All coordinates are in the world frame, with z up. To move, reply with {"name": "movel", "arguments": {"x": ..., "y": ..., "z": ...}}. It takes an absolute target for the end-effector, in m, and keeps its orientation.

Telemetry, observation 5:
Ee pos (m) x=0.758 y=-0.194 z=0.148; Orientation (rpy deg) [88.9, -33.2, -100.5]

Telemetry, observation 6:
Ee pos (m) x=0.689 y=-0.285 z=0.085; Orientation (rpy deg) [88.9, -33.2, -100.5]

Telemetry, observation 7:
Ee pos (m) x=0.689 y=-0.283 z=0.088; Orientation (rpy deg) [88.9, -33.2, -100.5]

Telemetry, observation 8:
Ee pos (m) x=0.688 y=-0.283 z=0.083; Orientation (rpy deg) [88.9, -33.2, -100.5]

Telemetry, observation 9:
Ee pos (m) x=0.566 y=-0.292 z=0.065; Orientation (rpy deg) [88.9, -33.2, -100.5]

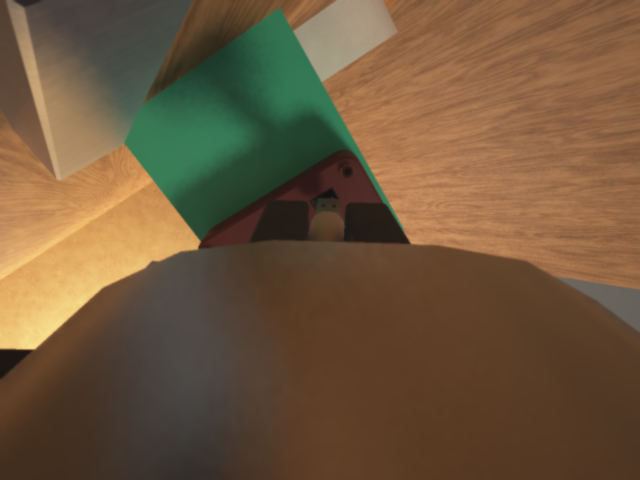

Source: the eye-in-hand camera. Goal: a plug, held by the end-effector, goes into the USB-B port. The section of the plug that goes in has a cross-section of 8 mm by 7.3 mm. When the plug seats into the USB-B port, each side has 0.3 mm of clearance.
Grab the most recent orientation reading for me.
[88.9, -33.2, -100.5]
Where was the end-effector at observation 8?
x=0.688 y=-0.283 z=0.083
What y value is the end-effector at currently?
-0.292 m
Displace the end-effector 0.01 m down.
{"name": "movel", "arguments": {"x": 0.566, "y": -0.292, "z": 0.055}}
